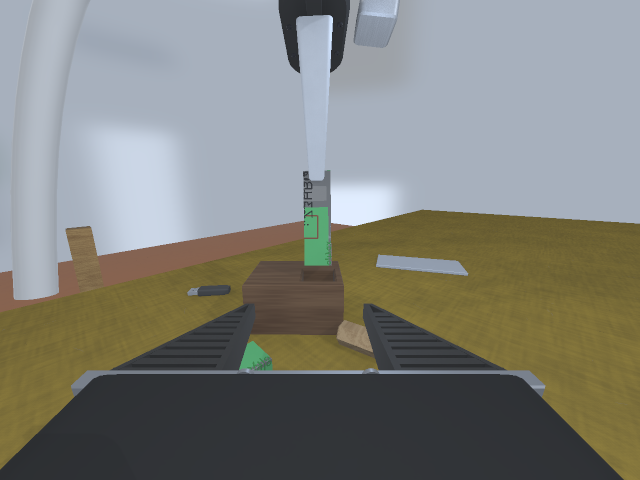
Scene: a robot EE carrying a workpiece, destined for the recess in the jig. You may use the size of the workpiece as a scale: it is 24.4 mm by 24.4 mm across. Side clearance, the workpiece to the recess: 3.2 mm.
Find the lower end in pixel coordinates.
(318, 263)
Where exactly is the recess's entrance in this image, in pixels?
(318, 274)
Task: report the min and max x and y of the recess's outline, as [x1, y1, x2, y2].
[301, 268, 335, 280]
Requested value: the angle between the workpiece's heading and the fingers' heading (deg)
0 degrees
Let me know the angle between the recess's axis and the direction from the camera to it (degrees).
68 degrees
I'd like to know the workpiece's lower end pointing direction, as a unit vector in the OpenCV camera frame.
[0.01, 1.00, 0.05]
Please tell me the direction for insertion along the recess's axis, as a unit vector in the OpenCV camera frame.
[0.02, 0.98, 0.21]
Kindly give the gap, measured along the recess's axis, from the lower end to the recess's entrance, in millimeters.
11.1 mm
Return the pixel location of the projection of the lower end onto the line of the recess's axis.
(318, 263)
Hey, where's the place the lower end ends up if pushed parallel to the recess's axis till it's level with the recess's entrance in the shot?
(318, 274)
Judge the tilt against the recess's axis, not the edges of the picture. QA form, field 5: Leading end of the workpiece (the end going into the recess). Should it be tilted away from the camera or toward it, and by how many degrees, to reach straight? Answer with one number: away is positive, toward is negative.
9°
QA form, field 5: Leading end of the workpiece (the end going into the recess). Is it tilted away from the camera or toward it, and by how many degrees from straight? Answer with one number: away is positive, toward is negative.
-9°
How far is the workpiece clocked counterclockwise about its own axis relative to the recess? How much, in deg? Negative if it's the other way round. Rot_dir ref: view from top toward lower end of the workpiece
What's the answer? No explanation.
0
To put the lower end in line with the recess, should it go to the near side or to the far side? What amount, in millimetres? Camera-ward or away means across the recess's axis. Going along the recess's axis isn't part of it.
Unclear from this view: somewhere between 11.0 mm to the near side and 0.0 mm. A closer look or another angle would help.
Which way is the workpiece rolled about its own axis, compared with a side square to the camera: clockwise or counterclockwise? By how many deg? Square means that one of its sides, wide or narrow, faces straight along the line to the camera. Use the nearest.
0 degrees
